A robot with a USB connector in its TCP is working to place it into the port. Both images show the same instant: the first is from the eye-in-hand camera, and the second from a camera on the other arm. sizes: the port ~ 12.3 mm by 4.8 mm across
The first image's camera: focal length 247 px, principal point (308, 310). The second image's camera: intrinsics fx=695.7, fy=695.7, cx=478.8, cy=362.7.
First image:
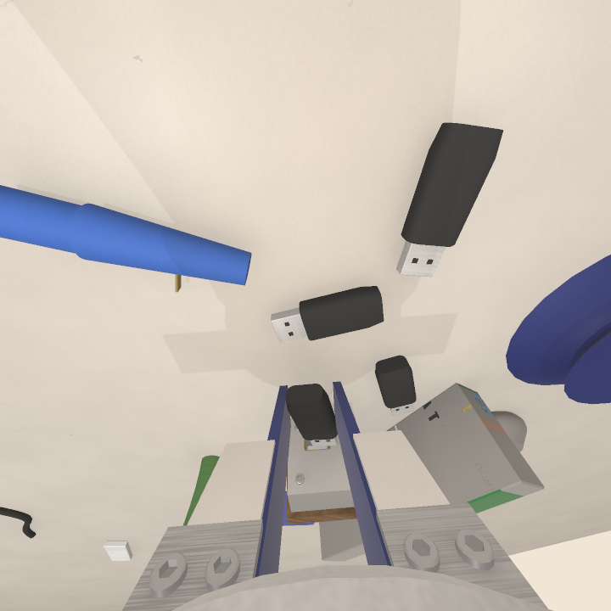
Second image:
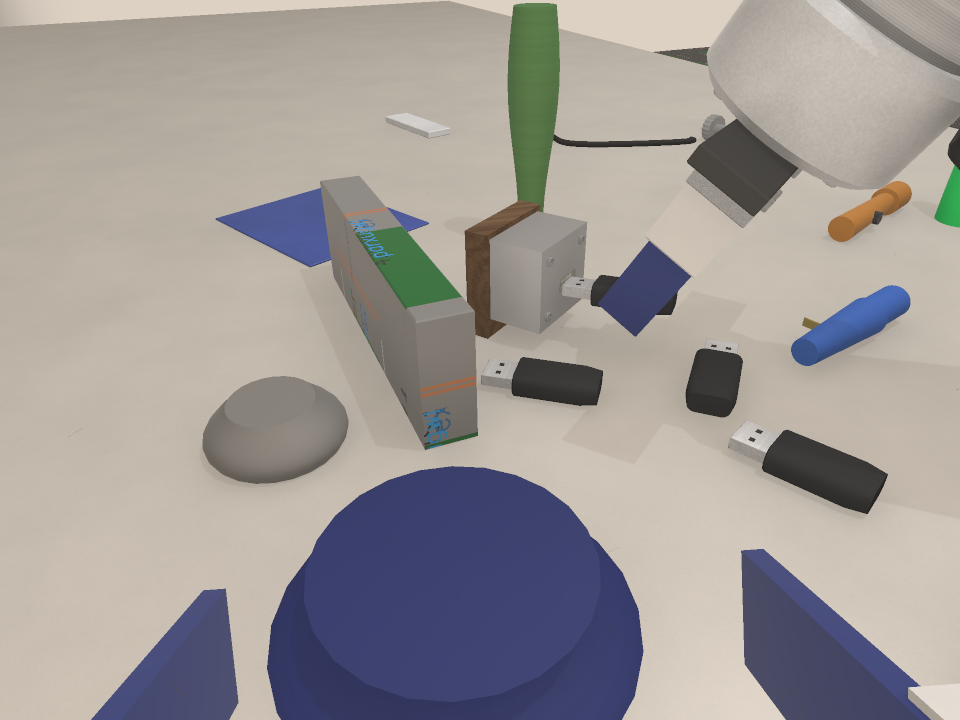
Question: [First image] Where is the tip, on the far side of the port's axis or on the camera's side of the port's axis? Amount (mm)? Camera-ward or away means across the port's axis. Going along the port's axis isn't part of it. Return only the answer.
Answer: Far side, 0.8 mm
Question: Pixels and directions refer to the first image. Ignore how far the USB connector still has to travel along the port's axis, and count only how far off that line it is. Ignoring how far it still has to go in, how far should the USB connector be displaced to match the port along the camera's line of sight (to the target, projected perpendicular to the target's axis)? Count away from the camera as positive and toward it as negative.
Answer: -0.8 mm
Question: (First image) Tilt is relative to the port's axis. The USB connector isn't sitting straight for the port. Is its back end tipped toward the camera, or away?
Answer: Toward
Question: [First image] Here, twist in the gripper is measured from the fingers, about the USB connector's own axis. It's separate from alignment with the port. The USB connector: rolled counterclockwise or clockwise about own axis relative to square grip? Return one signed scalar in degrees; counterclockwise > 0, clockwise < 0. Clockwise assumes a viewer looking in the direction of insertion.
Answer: -7
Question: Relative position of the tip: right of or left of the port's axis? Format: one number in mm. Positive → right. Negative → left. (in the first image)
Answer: 3.9
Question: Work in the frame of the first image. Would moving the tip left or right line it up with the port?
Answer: Left
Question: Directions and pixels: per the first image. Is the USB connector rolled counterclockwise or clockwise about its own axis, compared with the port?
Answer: Clockwise
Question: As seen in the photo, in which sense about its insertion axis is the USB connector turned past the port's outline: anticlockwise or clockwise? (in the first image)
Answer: clockwise
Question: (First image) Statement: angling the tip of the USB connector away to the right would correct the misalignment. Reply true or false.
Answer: false
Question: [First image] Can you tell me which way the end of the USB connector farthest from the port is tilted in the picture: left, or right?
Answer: Left
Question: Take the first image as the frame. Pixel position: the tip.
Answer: (325, 441)
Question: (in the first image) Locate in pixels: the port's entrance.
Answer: (317, 444)
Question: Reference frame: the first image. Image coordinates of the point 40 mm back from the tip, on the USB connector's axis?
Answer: (305, 396)
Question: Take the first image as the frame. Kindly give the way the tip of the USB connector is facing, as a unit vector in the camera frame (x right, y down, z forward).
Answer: [0.24, 0.76, 0.61]
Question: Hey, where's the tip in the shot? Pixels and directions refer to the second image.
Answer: (565, 285)
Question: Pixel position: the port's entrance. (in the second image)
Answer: (567, 280)
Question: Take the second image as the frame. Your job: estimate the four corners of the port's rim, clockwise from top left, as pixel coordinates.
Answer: (560, 280), (575, 269), (574, 280), (559, 291)
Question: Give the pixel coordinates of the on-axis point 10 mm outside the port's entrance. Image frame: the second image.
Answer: (590, 286)
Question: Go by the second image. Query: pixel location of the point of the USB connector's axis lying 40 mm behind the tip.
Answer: (668, 299)
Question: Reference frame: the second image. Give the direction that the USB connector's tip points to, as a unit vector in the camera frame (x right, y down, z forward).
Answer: [-0.92, -0.17, 0.34]
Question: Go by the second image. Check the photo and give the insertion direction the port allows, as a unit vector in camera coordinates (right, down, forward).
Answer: [-0.82, -0.29, 0.49]
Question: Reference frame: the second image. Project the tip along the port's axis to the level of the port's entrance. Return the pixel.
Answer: (562, 284)
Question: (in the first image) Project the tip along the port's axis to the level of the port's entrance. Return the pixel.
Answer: (325, 442)
